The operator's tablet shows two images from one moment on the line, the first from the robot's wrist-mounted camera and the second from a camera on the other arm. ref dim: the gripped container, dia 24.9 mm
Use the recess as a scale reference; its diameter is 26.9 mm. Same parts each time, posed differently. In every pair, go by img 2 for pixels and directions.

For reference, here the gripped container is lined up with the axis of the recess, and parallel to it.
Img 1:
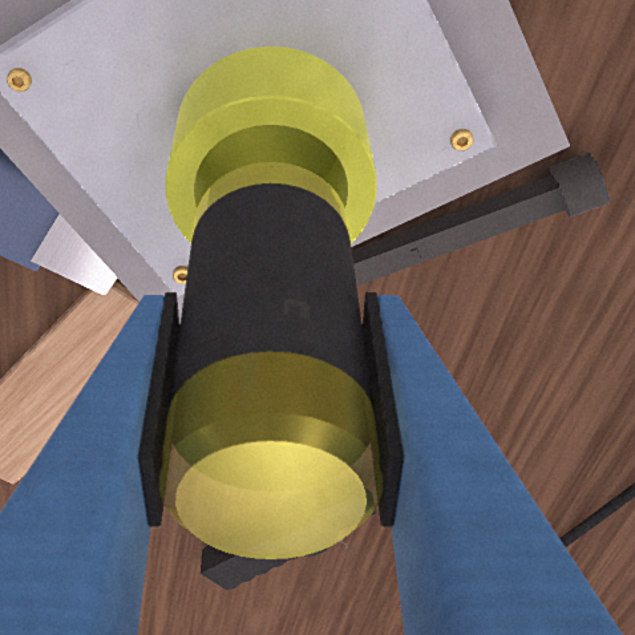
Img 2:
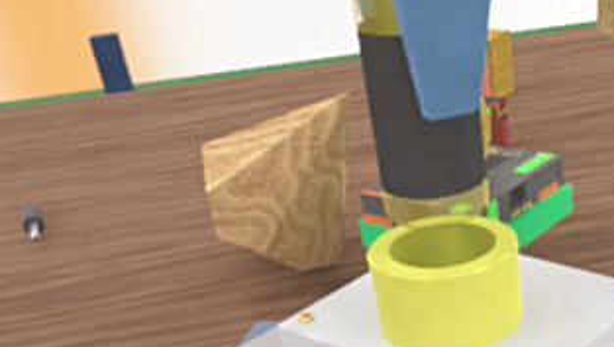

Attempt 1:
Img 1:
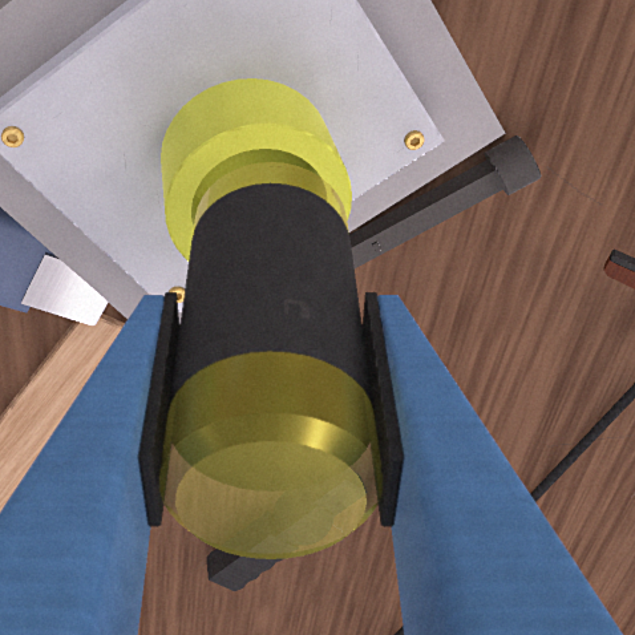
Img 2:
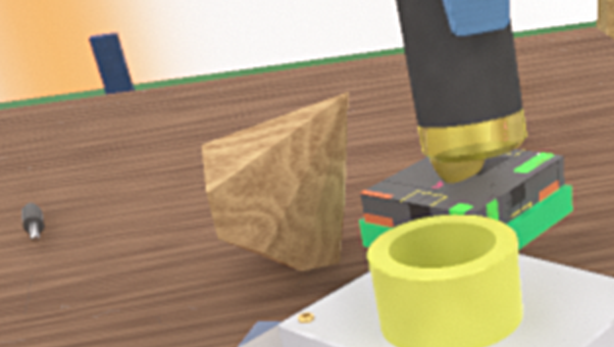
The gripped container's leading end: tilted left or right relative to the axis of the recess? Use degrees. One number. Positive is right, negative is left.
3

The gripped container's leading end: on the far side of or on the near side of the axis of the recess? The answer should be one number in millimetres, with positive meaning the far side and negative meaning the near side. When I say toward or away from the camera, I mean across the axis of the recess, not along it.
3.7

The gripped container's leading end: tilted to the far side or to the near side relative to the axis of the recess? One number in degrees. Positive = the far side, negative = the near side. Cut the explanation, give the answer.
-8
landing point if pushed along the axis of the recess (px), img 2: (484, 233)
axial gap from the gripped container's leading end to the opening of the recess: 21.0 mm

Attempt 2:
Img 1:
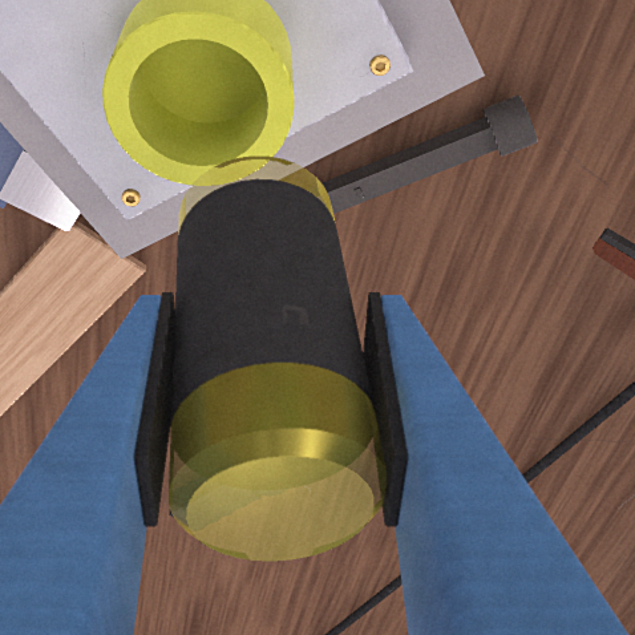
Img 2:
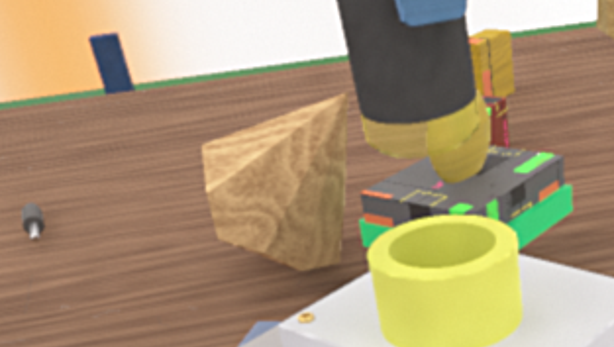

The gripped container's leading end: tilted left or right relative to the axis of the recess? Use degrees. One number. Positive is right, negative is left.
3

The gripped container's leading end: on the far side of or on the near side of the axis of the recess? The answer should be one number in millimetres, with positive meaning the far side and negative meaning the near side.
-12.1

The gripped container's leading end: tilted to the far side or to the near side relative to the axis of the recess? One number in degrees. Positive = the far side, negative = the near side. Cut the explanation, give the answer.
5
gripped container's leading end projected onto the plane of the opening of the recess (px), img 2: (441, 265)
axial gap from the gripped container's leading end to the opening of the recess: 30.7 mm
